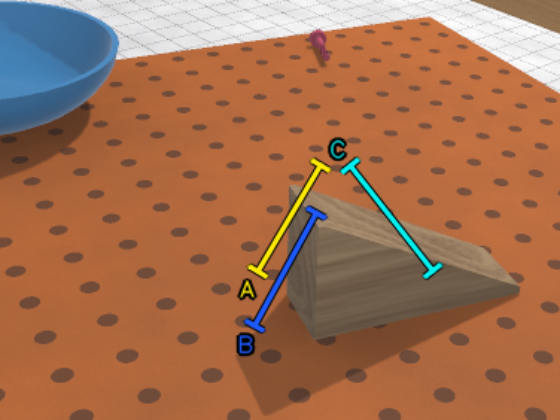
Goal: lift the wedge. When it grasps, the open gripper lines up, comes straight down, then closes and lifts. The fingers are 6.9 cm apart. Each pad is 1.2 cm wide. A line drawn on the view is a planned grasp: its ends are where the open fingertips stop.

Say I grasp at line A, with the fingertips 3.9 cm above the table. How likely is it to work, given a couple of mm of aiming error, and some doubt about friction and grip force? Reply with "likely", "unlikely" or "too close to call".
unlikely
